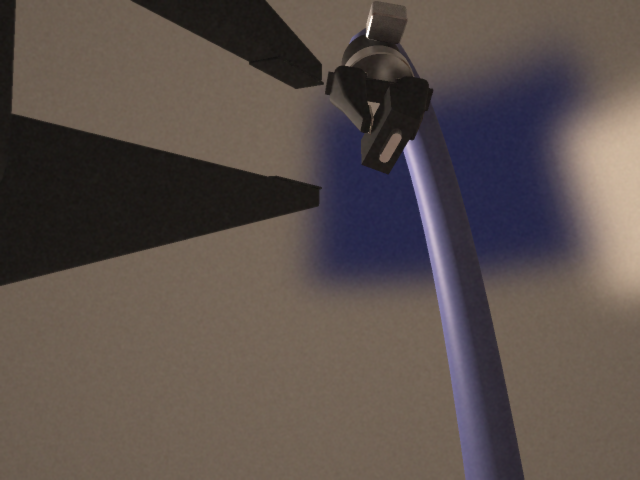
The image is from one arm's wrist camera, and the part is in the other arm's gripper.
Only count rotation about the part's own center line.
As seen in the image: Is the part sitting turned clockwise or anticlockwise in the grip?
clockwise
